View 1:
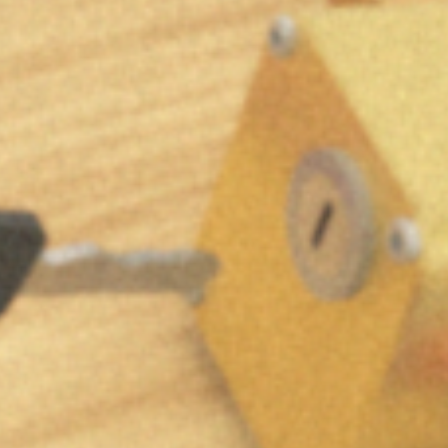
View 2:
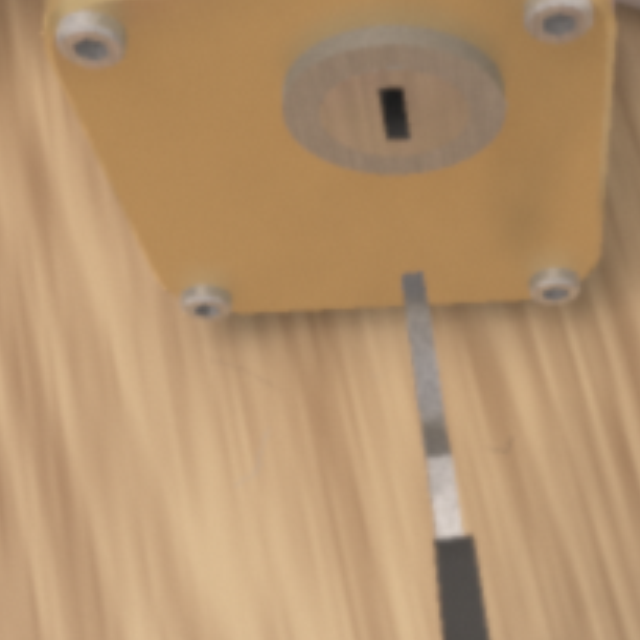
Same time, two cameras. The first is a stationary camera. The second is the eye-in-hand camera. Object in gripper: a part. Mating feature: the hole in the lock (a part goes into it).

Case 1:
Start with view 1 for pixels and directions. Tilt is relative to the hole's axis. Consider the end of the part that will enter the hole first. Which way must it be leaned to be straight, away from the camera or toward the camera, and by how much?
Toward the camera, 13°
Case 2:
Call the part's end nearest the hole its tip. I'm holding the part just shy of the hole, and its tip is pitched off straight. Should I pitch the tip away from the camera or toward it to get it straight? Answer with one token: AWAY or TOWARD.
TOWARD
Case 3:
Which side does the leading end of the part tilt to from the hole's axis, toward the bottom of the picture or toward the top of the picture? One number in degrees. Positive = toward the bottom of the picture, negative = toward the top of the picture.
4
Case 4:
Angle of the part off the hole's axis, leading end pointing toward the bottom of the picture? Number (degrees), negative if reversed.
4
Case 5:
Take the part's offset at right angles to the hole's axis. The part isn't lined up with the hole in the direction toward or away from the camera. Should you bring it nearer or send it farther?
Nearer
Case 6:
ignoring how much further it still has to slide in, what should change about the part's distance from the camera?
make it closer
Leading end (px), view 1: (215, 266)
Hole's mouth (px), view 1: (322, 225)
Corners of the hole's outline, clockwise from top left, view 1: (327, 196), (334, 208), (316, 254), (310, 241)
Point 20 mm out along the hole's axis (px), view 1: (192, 237)
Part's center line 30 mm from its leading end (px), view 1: (41, 269)
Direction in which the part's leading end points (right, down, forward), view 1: [0.88, -0.02, 0.47]
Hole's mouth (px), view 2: (394, 114)
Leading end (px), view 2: (412, 281)
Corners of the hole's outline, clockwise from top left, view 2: (377, 87), (403, 86), (410, 139), (386, 140)
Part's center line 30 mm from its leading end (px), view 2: (451, 550)
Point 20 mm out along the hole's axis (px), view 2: (397, 299)
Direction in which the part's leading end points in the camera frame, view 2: [-0.13, -0.81, 0.57]
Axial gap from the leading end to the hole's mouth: 15 mm
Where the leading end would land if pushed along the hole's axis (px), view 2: (410, 143)
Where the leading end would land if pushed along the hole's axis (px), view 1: (314, 257)
